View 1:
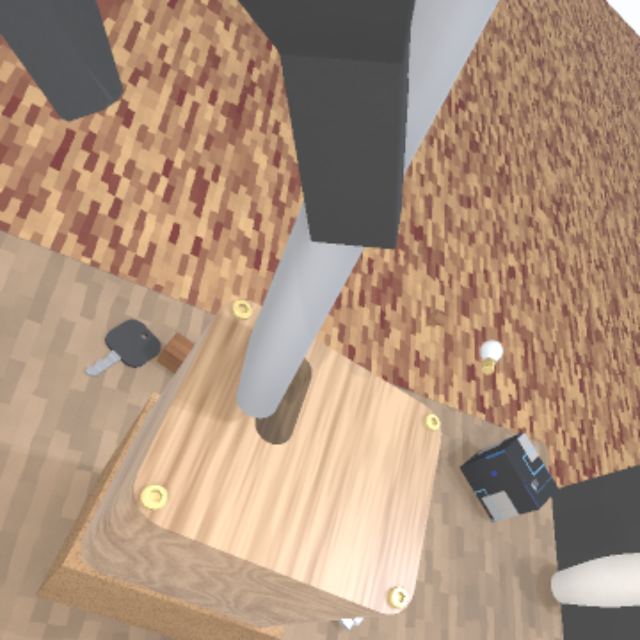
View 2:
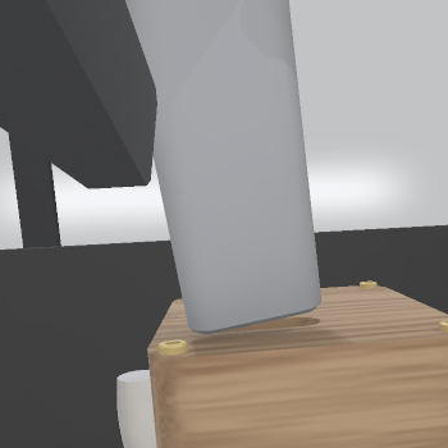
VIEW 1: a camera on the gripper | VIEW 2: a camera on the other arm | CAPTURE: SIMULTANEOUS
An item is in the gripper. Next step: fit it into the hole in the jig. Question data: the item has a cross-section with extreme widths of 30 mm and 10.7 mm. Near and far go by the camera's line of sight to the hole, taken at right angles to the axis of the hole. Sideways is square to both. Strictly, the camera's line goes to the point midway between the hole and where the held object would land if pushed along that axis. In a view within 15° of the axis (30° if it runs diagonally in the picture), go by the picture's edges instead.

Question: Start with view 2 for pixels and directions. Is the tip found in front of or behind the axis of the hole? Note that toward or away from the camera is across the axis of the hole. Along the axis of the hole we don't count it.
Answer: In front

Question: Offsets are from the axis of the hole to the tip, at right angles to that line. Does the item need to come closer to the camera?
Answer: No.

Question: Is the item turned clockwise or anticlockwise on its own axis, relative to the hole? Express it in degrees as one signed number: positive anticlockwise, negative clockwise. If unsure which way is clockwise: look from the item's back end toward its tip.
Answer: 8

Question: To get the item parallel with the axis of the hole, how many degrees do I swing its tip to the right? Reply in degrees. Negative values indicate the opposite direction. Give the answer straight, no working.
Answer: -5

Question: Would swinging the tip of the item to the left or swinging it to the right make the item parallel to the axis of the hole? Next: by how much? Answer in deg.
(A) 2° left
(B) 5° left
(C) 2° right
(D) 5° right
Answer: B

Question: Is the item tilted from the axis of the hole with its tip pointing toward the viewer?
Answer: No

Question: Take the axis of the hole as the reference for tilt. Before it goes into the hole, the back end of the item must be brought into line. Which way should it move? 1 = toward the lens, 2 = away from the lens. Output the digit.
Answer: 2
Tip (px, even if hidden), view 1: [261, 373]
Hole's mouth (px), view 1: [285, 396]
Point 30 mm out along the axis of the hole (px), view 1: [338, 350]
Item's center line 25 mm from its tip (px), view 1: [289, 314]
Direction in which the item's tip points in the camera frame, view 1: [-0.41, 0.48, 0.77]
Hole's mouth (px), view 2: [257, 324]
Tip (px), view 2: [257, 316]
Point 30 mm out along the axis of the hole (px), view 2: [249, 197]
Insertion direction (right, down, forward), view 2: [0.04, 0.98, 0.17]
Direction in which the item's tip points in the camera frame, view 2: [0.10, 0.93, 0.36]
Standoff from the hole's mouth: 3.7 mm
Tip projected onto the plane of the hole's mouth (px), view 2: [258, 333]
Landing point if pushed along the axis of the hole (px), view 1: [256, 379]

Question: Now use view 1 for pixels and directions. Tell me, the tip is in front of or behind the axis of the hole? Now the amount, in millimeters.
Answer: 3.0 mm in front

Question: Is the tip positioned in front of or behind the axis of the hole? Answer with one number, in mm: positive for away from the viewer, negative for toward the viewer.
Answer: -3.0

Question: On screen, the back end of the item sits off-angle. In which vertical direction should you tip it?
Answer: Down
